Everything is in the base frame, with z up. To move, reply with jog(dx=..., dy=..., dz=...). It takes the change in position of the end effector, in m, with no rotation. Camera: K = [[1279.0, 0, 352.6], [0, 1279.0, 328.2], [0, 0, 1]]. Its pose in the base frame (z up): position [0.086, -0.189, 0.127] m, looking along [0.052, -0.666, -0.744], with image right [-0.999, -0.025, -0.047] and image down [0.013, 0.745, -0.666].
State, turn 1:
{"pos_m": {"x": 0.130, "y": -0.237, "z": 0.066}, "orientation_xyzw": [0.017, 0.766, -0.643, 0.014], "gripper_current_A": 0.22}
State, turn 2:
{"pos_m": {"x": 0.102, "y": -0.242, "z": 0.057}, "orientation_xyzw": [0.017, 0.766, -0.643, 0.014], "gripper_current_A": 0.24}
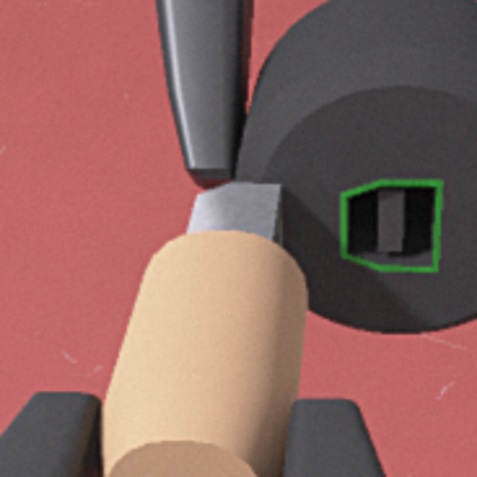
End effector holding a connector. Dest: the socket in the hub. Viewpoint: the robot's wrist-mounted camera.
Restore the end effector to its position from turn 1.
jog(dx=0.028, dy=0.005, dz=0.009)
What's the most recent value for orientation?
[0.017, 0.766, -0.643, 0.014]
